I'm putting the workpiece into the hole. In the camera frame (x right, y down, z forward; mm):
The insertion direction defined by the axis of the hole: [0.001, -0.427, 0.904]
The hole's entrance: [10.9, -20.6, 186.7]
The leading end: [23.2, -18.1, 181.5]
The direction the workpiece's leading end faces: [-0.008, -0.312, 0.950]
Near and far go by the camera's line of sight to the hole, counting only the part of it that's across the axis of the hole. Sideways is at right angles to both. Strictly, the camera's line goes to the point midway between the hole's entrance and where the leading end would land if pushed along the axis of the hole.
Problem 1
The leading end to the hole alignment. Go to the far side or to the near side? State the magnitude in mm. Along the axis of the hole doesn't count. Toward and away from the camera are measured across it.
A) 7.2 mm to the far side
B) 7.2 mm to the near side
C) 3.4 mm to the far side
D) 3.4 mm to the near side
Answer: D
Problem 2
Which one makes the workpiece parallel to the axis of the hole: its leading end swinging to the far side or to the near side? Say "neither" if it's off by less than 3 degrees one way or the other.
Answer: near side
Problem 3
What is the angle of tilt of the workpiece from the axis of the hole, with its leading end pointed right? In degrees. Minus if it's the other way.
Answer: -2
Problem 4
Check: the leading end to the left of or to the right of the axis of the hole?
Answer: right
